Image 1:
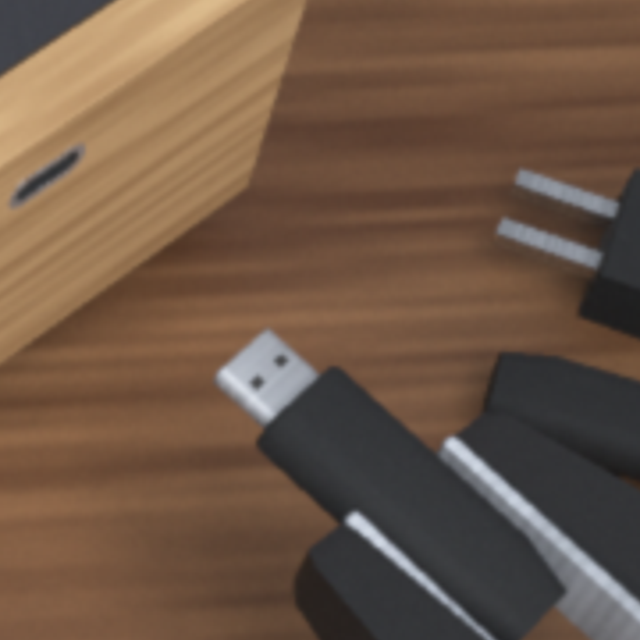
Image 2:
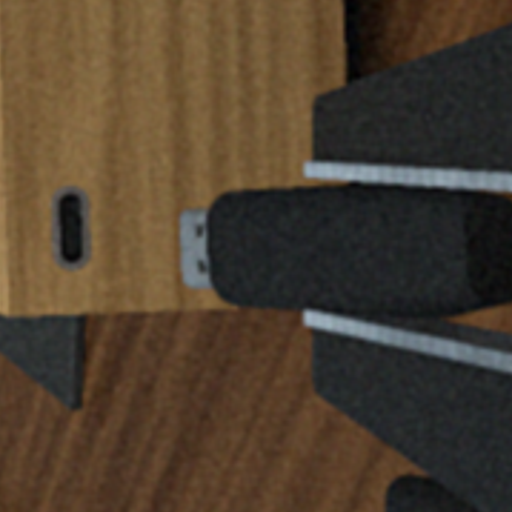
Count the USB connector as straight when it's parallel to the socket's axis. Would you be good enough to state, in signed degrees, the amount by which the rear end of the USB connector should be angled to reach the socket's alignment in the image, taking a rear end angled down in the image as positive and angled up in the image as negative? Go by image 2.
+6.2°

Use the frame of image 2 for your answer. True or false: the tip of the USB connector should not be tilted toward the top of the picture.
False

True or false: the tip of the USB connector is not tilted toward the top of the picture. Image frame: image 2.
True

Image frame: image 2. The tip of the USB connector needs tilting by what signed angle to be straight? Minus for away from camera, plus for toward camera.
-6.2°

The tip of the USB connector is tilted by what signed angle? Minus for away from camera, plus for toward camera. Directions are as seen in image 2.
+6.2°

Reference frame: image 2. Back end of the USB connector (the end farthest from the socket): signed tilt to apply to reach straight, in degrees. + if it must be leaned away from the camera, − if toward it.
-6.2°
